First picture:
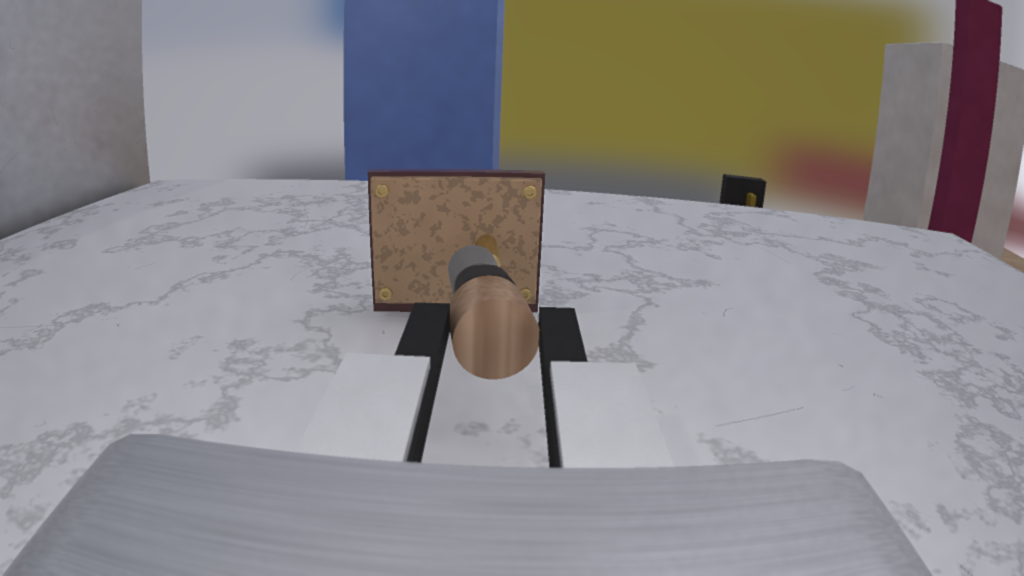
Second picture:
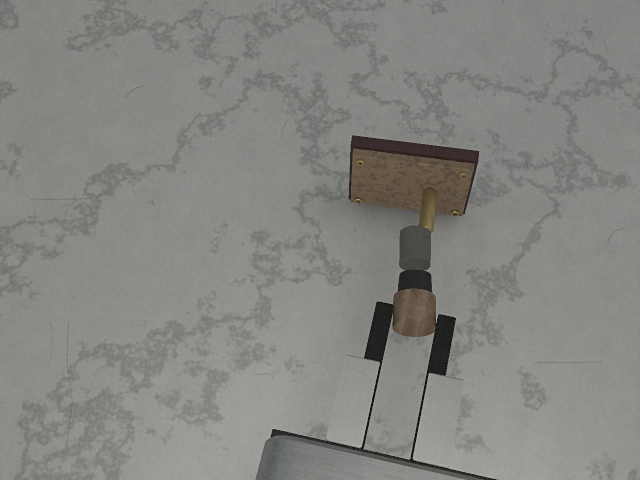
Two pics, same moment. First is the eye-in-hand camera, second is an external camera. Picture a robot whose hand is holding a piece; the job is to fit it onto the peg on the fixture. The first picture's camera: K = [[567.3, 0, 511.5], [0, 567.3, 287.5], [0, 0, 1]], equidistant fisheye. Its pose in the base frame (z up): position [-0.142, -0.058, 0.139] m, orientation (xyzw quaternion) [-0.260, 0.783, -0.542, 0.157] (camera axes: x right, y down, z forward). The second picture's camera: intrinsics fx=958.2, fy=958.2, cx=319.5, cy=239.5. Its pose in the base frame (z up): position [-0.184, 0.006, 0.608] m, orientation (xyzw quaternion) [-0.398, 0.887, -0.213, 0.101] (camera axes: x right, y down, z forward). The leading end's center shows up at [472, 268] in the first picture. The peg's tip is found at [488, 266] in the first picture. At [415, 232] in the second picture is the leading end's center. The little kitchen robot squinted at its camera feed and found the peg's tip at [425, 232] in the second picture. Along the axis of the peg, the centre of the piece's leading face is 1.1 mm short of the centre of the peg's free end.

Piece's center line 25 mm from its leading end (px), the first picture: [479, 290]
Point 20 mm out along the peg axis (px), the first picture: [490, 284]
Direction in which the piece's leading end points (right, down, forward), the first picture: [-0.17, -0.35, 0.92]
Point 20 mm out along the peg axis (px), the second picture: [422, 259]
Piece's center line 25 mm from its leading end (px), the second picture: [414, 267]
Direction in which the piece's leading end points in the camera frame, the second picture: [0.06, -0.88, 0.47]
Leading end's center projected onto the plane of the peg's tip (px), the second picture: [415, 231]
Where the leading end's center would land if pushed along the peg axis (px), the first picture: [472, 267]
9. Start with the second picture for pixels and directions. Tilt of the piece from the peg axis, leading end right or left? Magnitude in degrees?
6° left
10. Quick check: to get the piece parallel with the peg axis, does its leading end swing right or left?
Right
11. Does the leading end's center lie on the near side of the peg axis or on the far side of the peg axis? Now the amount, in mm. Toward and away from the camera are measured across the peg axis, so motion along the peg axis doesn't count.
0.5 mm to the far side
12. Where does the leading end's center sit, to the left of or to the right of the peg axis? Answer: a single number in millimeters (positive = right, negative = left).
-6.6
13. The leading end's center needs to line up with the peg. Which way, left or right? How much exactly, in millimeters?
6.6 mm right
